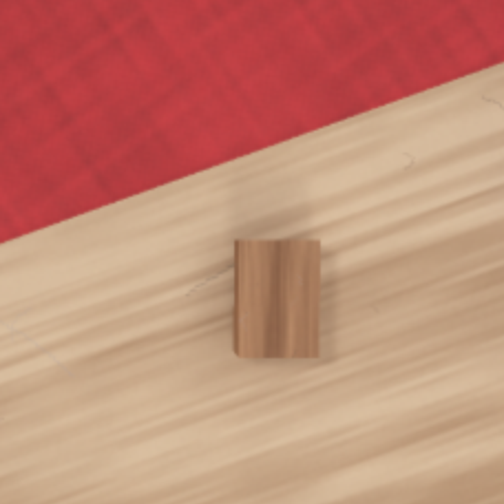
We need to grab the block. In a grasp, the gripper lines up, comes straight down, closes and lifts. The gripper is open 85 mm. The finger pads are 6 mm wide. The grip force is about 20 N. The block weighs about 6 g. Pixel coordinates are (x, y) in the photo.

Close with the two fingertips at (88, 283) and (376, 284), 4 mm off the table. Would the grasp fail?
No.
